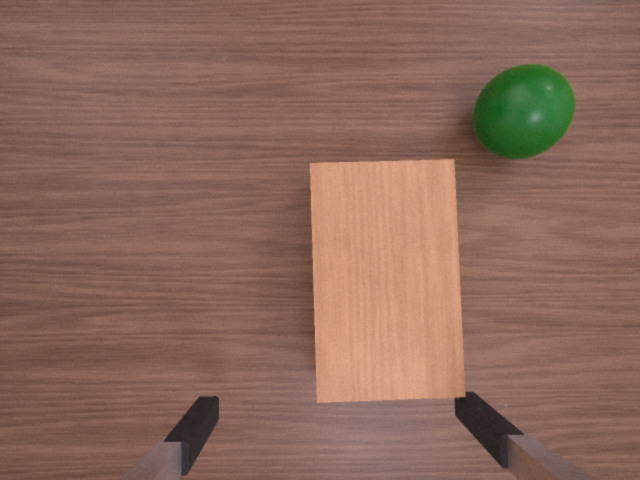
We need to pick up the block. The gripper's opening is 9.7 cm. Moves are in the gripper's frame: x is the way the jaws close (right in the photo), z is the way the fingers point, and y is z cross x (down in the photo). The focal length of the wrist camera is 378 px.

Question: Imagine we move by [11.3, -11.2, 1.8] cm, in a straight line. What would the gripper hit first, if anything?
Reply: The block

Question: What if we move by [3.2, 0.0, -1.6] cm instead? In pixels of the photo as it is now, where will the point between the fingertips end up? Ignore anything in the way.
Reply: [426, 421]

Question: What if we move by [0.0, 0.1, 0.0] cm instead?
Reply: [338, 410]
